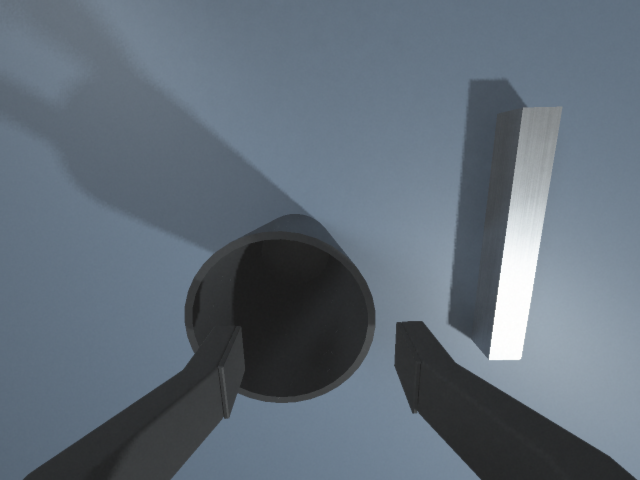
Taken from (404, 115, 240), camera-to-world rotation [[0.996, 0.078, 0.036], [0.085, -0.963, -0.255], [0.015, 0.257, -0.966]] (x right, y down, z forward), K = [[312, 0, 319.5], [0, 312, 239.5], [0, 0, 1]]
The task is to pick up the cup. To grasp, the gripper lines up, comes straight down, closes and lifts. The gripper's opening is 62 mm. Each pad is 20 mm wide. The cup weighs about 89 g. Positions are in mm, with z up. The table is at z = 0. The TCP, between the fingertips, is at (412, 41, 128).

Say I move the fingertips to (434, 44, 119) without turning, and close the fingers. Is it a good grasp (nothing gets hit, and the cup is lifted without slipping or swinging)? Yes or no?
No

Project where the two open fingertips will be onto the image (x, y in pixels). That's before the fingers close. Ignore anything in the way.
(299, 333) and (440, 329)

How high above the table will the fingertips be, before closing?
119 mm

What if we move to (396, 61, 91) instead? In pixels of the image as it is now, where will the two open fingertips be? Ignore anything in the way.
(227, 268) and (350, 265)

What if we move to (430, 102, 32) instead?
(304, 182) and (398, 180)

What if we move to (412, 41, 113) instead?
(250, 327) and (386, 324)

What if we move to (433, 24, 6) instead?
(302, 277) and (379, 276)

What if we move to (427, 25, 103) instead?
(283, 349) and (407, 345)

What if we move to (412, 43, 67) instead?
(266, 284) and (370, 282)

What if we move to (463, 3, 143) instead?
(361, 461) and (516, 457)

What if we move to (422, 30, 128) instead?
(265, 373) and (413, 369)
